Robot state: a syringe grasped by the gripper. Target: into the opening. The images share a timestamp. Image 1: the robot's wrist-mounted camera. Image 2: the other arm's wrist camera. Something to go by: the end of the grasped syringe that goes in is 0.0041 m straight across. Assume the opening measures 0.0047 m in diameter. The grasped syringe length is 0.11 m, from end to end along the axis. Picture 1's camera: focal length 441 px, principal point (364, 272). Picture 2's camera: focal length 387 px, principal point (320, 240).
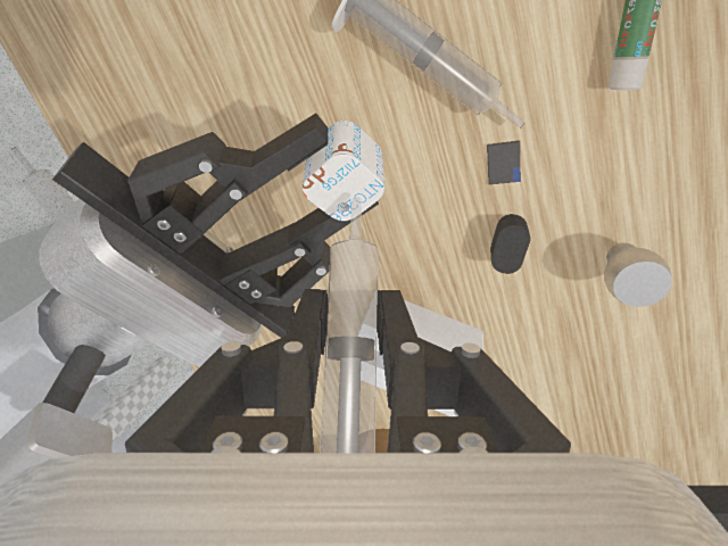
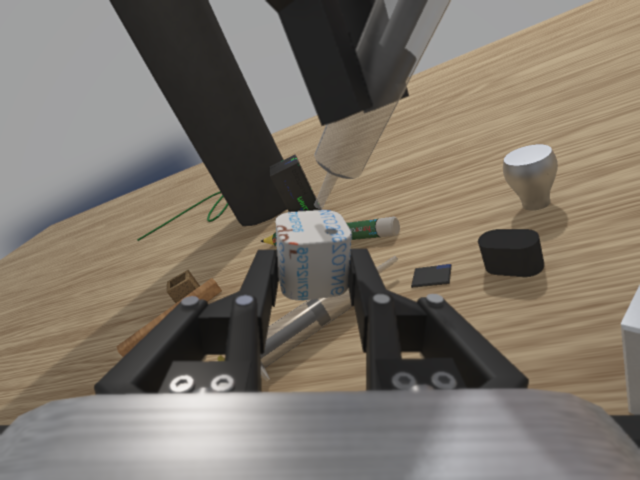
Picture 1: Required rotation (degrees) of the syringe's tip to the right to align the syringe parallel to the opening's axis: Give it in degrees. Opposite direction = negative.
-1

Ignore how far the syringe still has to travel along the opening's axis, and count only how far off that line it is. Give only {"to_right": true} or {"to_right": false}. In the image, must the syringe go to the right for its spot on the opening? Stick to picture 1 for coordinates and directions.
{"to_right": false}

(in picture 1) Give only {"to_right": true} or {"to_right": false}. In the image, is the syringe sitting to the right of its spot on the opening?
{"to_right": true}

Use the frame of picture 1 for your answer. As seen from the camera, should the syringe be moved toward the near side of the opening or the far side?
far

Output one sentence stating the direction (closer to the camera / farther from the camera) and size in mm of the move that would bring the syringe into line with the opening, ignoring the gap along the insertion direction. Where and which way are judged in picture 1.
Move it 8.8 mm farther from the camera.

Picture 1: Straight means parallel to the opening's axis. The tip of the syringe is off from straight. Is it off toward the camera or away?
toward

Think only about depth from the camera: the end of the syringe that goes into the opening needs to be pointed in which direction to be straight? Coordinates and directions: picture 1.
Away from the camera
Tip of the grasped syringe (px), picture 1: (356, 198)
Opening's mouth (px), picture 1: (343, 207)
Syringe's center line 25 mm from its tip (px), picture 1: (354, 264)
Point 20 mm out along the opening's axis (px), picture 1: (342, 243)
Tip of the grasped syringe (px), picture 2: (318, 205)
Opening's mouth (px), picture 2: (331, 231)
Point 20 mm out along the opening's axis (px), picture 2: (333, 176)
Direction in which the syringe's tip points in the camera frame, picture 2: [-0.34, 0.68, 0.65]
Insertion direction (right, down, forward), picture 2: [-0.02, 0.88, 0.48]
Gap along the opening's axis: 5.7 mm
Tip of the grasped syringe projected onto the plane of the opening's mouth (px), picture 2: (318, 220)
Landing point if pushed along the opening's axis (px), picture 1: (356, 189)
